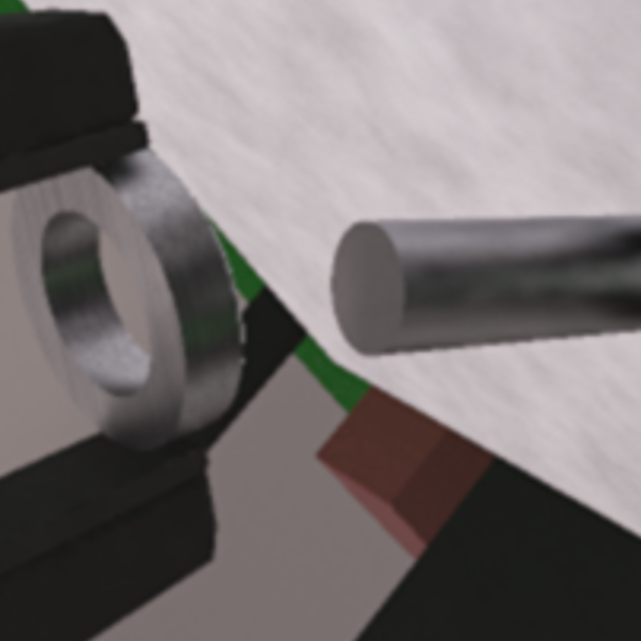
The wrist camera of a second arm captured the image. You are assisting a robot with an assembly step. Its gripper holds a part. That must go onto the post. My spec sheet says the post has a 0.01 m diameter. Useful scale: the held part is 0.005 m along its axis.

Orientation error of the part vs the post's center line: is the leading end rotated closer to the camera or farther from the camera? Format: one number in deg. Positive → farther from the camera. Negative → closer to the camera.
6
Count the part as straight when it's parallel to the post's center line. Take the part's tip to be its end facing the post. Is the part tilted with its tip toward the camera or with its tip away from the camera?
It's tilted 6° with its tip away from the camera.
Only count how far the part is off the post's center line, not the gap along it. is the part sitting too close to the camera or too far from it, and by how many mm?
too far from the camera, 4.0 mm
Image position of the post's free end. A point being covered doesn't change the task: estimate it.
(365, 288)
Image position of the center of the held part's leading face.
(152, 282)
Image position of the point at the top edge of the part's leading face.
(108, 137)
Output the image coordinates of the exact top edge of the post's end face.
(362, 220)
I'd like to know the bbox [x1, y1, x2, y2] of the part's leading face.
[70, 136, 245, 423]
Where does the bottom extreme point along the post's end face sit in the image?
(369, 357)
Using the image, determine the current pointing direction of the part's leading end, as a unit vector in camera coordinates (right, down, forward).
[0.69, -0.28, 0.67]
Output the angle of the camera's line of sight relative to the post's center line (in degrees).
58°
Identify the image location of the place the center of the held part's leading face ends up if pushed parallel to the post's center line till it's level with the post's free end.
(336, 273)
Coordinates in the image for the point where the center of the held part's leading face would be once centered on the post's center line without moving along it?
(178, 299)
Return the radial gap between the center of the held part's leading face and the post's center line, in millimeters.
4.2 mm
